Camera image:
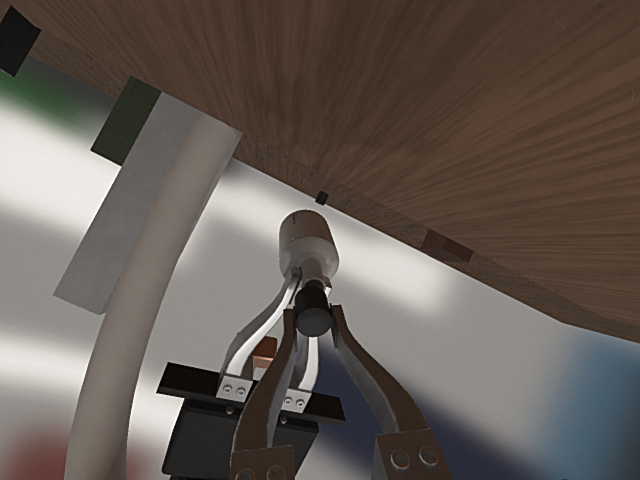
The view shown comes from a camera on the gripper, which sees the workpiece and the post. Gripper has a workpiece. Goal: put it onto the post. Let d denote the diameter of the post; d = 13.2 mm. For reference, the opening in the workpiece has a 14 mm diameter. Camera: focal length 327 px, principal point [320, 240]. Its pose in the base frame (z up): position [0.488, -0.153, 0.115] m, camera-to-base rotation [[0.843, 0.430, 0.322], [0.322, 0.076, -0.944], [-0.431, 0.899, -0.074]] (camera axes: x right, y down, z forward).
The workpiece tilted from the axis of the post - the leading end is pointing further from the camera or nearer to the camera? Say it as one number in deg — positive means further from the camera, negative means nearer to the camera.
+2

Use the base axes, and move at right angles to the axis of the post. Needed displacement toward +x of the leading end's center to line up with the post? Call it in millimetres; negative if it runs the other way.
+1.0

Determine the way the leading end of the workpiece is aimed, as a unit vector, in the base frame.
[0.02, -0.92, -0.39]

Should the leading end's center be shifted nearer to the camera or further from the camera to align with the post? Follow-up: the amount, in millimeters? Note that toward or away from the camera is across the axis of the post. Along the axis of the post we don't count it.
1.7 mm nearer

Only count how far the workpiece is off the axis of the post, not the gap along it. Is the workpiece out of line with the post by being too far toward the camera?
No

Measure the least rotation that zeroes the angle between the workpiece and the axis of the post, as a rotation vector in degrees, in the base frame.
[2, 0, -1]

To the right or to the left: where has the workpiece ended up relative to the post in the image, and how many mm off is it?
To the left, 2.7 mm
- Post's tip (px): [313, 287]
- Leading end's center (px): [310, 299]
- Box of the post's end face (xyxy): [301, 277, 326, 298]
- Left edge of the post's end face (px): [301, 290]
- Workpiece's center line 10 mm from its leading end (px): [312, 311]
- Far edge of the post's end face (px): [315, 297]
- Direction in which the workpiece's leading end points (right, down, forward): [-0.11, -0.41, 0.91]
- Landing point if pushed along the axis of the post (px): [309, 291]
